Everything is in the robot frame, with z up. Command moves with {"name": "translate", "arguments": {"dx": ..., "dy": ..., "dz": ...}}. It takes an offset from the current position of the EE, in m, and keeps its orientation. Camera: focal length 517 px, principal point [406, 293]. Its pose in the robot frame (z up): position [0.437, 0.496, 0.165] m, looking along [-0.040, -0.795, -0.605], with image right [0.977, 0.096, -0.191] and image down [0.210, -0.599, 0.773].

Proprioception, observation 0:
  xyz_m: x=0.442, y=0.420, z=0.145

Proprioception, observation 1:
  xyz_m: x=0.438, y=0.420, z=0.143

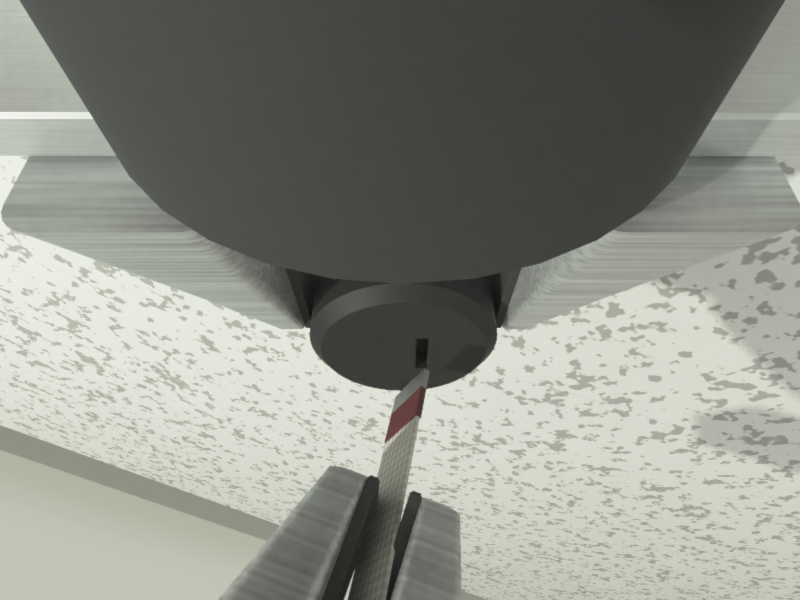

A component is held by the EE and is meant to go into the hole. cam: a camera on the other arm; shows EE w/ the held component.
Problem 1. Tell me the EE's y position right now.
0.420
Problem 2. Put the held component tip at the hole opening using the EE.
{"name": "translate", "arguments": {"dx": 0.001, "dy": -0.003, "dz": -0.008}}
